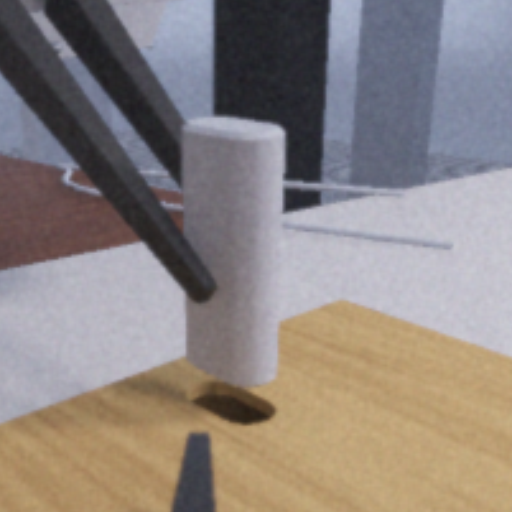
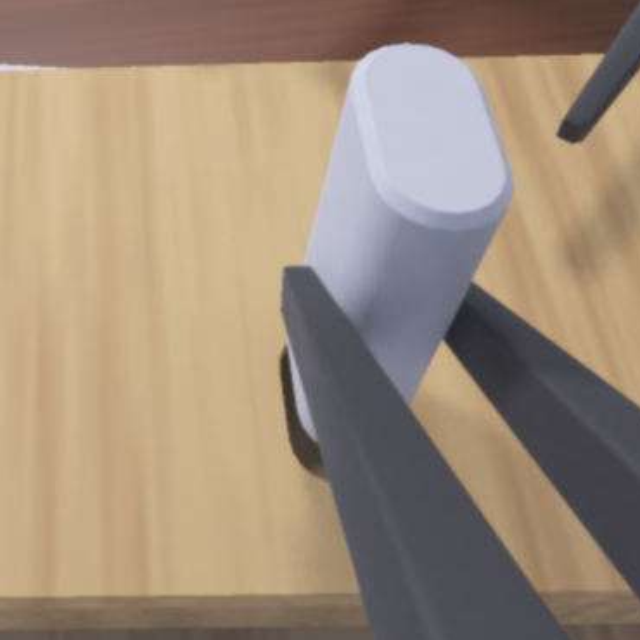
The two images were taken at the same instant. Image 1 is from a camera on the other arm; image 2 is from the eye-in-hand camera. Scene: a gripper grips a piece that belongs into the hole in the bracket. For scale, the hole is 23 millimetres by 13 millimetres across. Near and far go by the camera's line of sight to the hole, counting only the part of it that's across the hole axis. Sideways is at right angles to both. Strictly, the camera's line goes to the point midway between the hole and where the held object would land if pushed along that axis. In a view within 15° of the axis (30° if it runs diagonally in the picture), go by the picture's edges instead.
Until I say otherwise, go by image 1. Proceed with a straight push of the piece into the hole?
Yes. It's lined up and straight, so guide it straight in.
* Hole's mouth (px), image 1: [230, 401]
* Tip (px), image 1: [230, 368]
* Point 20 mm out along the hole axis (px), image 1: [230, 317]
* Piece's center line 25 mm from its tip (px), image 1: [231, 258]
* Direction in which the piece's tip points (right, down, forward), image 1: [0.02, 0.91, 0.42]
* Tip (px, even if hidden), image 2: [339, 377]
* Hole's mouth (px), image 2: [331, 402]
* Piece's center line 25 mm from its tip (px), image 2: [376, 275]
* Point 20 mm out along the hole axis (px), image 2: [356, 331]
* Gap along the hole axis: 8 mm
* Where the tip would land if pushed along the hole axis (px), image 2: [330, 403]
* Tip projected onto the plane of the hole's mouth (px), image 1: [230, 401]

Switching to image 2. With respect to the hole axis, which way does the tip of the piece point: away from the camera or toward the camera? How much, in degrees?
0°

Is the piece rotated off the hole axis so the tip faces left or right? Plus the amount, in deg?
0°
